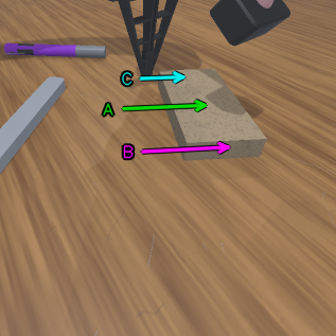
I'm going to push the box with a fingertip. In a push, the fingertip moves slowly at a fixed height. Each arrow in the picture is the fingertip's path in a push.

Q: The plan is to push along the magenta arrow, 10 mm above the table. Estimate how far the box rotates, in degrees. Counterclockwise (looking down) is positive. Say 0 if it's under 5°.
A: 29
